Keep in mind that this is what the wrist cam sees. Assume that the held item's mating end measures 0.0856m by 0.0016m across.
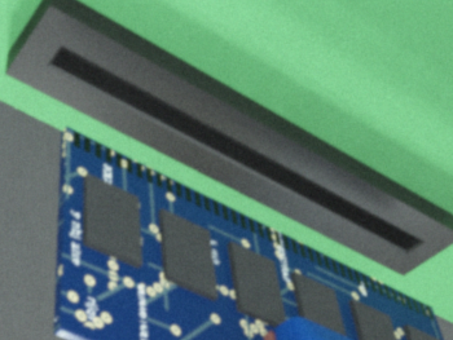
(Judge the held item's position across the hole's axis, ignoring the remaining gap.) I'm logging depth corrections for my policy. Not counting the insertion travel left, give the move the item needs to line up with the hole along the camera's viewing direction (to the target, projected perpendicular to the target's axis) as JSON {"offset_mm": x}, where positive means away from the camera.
{"offset_mm": -2.5}
